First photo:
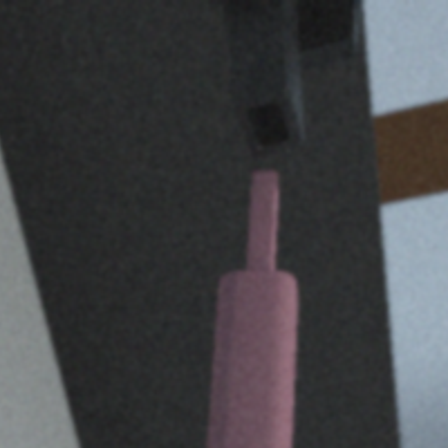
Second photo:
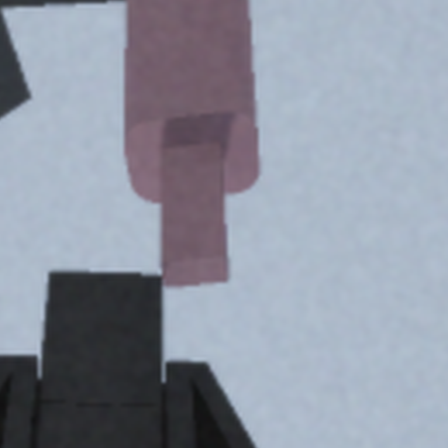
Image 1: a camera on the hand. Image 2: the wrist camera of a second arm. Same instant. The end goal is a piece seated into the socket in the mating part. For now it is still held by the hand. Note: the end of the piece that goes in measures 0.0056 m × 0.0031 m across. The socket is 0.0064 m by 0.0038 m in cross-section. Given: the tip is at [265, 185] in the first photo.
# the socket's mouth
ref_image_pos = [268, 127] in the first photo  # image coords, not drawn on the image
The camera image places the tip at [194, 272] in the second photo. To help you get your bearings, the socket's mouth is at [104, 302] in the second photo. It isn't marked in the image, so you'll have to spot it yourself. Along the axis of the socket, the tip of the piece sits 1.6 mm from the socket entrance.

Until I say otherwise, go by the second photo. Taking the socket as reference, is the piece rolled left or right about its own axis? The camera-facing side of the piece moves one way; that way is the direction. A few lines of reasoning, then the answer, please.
Across its tip, its midline runs from [162, 276] to [227, 269]
Matched to the socket, that would run from [161, 271] to [227, 274]
So it's rolled about 11° left
Final answer: left
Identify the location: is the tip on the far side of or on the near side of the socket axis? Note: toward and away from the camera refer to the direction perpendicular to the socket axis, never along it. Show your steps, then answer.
The second photo: tip at [194, 272], socket at [104, 302]
The first photo: tip at [265, 185], socket at [268, 127]
Let g be the gap along the axis, d the offset away from the second photo's camera, and s the offset to the right in the second photo
s ≈ 7.7 mm
In the second photo it looks 2.8 mm out along the axis: 0.61 g - 0.79 d + 0.04 s = 2.8
In the first photo it looks -0.7 mm across the axis (right is positive): 0.99 d + 0.14 s = -0.7
Solving: g = 1.8 mm, d = -1.8 mm
Final answer: near side
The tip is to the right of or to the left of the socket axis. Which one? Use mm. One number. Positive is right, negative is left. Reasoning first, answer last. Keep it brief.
Tip at [194, 272], socket at [104, 302]
Gap along the axis ≈ 1.6 mm
Pushed straight in, it lands at [195, 284]
Its miss has a component of 91.0 px right
Scale that way ≈ 11.88 px/mm
Offset = 91.0 / 11.88 = 7.7 mm
Final answer: +7.7
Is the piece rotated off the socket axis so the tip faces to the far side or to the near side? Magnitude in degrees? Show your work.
Tip at [194, 272]
30 mm back along its center line: [189, 71]
If it were straight, that would be at [186, 96]
The difference has a component of 25.3 px to the near side
At about 8.99 px/mm, that's 25.3 / 8.99 = 2.8 mm
Its back end leans asin(2.8 / 30) = 5° that way, so its tip points to the far side
Final answer: far side, 5°
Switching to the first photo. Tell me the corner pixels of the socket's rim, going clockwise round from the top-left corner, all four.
[246, 111], [278, 102], [289, 142], [259, 149]
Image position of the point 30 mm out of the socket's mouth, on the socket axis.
[278, 356]
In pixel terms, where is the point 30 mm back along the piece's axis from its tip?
[252, 405]
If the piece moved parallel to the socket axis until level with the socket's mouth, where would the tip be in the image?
[264, 174]
